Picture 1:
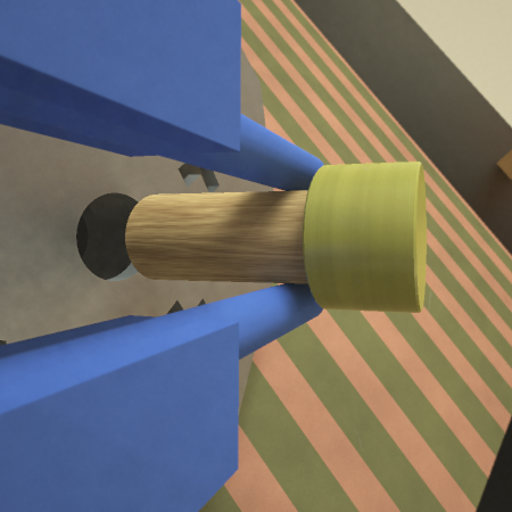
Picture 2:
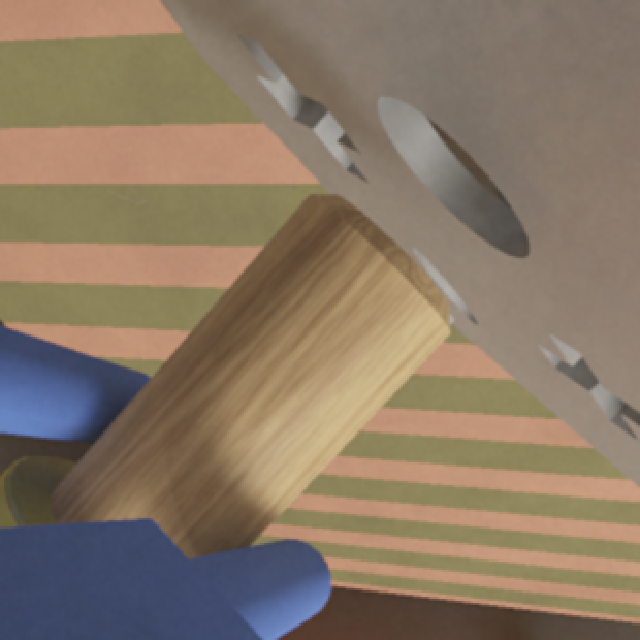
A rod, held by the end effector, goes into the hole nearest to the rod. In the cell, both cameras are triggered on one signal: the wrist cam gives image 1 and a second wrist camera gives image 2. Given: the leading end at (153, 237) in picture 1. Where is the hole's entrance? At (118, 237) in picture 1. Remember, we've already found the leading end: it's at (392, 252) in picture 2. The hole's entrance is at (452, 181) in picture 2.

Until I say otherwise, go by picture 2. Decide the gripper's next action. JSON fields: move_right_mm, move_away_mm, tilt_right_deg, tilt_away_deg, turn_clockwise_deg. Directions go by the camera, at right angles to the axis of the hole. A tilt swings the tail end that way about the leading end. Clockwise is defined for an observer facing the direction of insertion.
{"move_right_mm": -0.4, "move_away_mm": -1.2, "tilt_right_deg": -1, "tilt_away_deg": -1, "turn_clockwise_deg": 0}
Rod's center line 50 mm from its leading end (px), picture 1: (335, 237)
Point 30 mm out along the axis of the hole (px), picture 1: (217, 237)
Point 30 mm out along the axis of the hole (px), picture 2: (271, 378)
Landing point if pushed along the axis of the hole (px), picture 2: (453, 186)
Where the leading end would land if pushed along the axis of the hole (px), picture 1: (122, 236)

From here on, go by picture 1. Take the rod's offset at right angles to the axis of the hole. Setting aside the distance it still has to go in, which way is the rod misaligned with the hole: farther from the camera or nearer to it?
Farther

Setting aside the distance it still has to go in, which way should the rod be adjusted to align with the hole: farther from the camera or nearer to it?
Nearer
